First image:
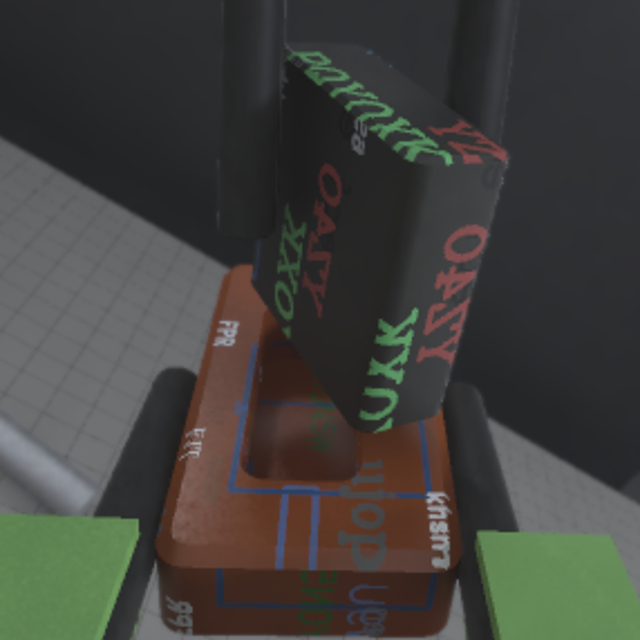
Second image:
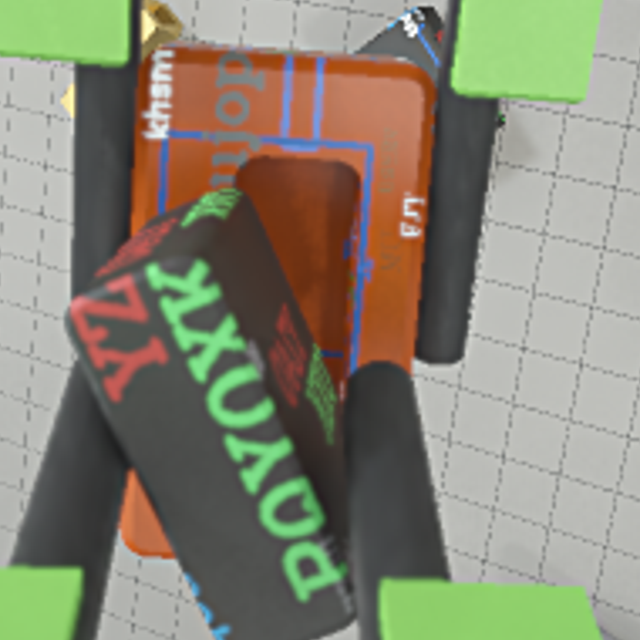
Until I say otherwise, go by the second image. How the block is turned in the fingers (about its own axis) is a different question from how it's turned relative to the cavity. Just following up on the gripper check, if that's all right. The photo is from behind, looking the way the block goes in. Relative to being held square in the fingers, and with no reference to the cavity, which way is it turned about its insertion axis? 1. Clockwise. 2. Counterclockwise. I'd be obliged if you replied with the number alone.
2
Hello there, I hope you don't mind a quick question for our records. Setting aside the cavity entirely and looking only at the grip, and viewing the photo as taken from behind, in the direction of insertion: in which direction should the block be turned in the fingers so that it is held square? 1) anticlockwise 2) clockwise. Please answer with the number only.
2
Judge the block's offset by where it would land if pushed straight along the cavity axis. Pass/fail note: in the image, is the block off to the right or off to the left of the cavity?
Off to the left
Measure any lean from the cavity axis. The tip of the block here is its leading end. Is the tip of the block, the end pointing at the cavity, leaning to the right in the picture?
Yes
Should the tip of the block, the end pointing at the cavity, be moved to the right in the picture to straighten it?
No
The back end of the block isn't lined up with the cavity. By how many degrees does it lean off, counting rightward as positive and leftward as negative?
-5°
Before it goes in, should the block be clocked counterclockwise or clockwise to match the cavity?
clockwise
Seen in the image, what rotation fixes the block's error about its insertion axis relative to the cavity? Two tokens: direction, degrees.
clockwise 27
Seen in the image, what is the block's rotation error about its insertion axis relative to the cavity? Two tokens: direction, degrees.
anticlockwise 27
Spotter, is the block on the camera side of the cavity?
No
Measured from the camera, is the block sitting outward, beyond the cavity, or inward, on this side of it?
Outward
